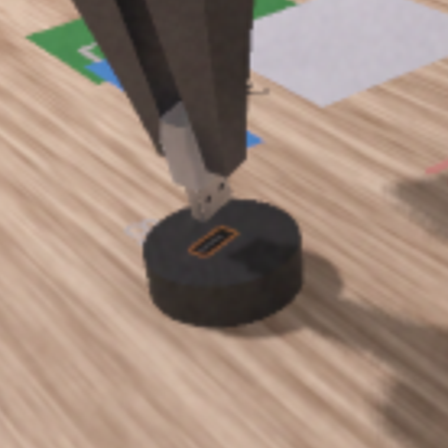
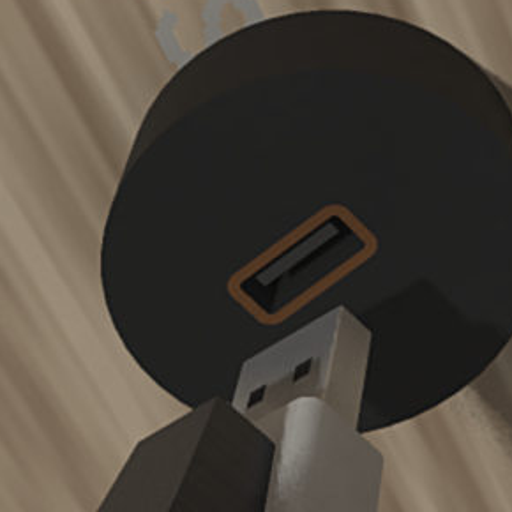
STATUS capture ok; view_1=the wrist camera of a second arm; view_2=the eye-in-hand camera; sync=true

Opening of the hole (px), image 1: (213, 241)
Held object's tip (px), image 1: (213, 207)
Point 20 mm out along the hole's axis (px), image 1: (204, 177)
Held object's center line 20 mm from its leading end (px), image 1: (197, 146)
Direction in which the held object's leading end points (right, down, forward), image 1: [0.19, 0.69, 0.70]
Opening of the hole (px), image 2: (302, 265)
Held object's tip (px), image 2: (307, 347)
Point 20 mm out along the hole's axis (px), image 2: (288, 414)
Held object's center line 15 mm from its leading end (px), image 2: (275, 493)
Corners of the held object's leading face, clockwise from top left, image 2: (242, 361), (341, 302), (373, 332), (274, 389)
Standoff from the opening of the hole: 11.0 mm
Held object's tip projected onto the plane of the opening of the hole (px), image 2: (313, 270)
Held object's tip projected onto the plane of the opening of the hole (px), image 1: (217, 242)

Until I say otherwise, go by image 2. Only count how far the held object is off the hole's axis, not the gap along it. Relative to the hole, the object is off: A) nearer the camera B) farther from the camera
B

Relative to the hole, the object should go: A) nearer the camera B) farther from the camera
A

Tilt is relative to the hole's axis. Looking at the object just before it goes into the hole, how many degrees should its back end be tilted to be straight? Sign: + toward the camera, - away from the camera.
+7°

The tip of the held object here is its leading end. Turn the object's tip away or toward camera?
away

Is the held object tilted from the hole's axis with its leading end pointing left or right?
Right

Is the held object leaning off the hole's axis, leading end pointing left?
No

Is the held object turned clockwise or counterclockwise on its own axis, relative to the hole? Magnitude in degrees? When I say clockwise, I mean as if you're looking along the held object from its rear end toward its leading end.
0°

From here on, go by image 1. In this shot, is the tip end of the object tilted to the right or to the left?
It's tilted to the right.

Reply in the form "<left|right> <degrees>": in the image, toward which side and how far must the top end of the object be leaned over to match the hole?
right 6

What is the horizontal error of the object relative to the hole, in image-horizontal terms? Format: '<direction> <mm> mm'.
right 1.2 mm

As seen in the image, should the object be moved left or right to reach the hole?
Left
